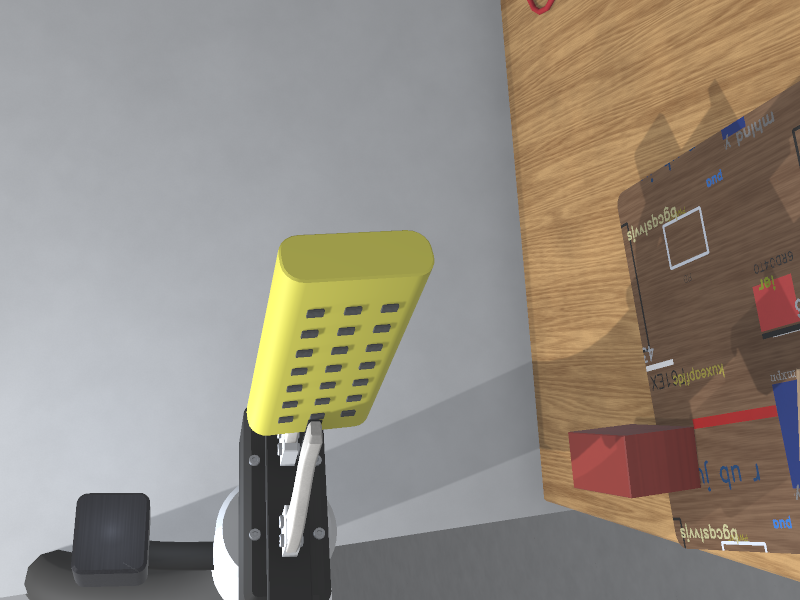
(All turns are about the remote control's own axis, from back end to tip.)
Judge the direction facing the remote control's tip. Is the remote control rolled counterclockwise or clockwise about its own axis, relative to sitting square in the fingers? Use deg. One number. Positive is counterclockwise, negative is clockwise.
7

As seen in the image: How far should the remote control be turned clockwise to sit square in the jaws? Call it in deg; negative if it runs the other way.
7
